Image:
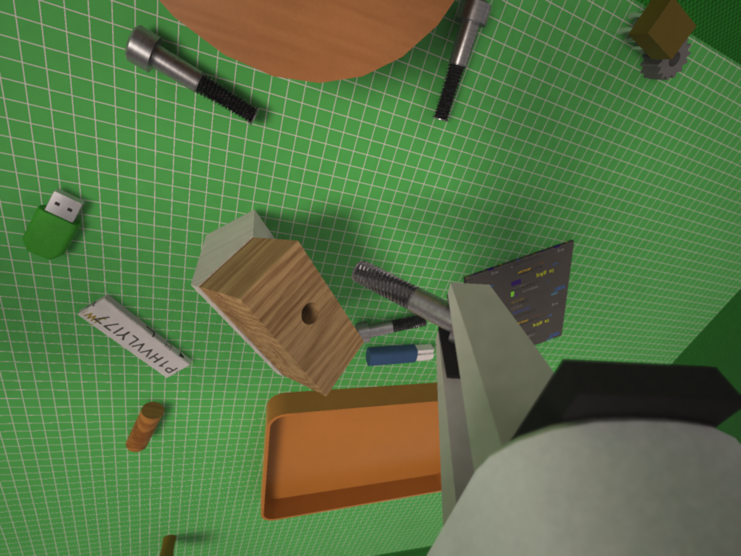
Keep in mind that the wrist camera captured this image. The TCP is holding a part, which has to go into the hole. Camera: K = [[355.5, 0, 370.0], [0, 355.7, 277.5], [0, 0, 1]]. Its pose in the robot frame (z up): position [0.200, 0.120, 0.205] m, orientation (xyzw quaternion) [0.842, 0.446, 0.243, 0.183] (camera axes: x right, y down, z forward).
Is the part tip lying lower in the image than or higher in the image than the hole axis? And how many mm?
22.4 mm higher
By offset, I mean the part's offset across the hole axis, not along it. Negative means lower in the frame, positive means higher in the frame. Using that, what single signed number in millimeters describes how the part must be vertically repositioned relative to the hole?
-22.4 mm
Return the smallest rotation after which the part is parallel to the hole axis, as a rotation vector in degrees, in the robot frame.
[-6, -16, 14]
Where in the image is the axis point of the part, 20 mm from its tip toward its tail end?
(399, 291)
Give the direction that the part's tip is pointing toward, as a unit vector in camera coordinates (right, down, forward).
[-0.80, -0.41, 0.43]
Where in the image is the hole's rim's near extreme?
(301, 312)
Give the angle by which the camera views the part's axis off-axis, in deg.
62.5
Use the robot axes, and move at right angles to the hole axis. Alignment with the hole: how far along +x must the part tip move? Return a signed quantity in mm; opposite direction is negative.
13.6
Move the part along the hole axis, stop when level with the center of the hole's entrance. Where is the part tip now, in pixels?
(316, 264)
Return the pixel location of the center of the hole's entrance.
(310, 313)
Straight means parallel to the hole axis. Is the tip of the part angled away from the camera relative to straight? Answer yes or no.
no
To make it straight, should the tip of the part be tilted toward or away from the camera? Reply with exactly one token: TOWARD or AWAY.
AWAY
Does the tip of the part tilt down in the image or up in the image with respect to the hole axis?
up
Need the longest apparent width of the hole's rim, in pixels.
23
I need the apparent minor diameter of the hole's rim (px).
17
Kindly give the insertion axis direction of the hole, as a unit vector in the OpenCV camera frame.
[-0.75, -0.11, 0.65]
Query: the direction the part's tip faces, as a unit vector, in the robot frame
[-0.42, -0.49, -0.76]
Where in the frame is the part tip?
(358, 270)
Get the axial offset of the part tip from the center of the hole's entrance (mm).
26.2
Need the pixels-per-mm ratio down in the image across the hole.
2.2
